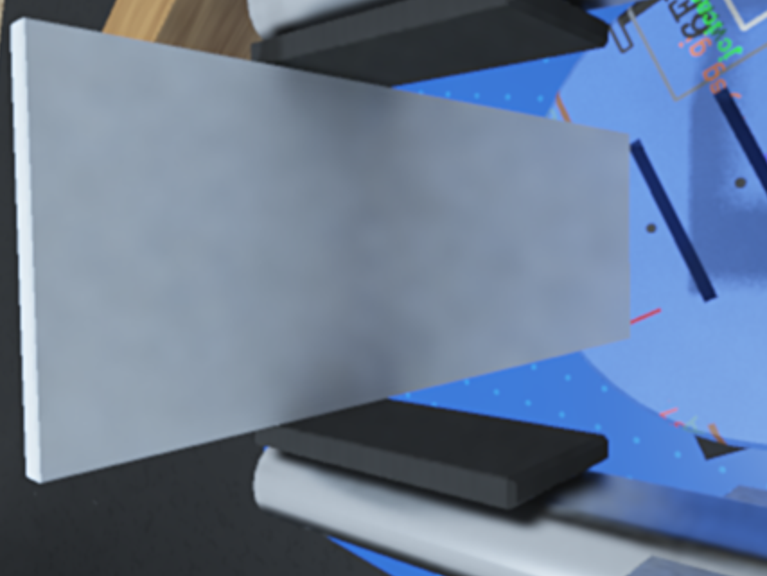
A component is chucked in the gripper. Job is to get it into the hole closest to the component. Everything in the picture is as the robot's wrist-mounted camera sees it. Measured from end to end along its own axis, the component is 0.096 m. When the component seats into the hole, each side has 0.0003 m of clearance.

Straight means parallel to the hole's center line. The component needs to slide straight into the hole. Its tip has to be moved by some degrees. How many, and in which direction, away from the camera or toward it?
2 degrees, away from the camera.

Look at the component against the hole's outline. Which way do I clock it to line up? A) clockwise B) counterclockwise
B

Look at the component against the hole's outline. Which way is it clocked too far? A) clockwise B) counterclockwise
A

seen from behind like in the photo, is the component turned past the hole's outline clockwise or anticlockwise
clockwise

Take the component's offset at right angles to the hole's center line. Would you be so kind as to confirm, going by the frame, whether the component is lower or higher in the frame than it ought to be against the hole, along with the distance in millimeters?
Lower, 3 mm

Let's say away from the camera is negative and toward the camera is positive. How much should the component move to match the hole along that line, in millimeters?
-2 mm

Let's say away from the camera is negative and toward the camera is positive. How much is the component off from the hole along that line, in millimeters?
+2 mm

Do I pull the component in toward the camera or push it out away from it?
Push it out away from the camera, 2 mm.
